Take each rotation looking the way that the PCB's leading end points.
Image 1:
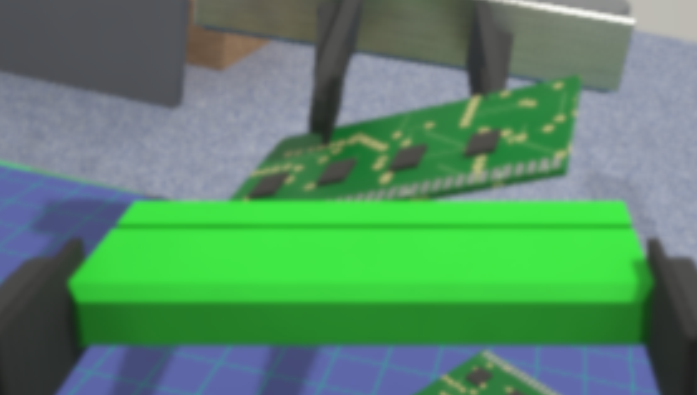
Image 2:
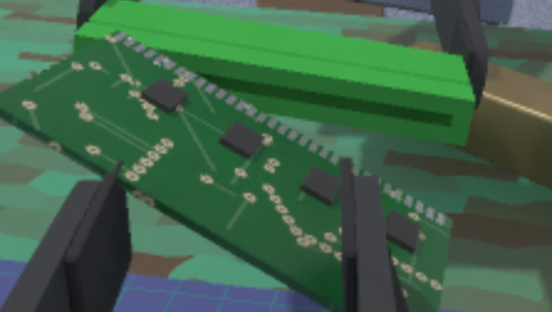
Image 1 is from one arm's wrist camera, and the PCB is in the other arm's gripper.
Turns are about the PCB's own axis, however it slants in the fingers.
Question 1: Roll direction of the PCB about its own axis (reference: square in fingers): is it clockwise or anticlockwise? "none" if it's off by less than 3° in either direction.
Clockwise
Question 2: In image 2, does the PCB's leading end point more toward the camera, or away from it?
Away
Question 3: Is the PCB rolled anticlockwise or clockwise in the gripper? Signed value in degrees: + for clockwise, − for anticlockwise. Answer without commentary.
28
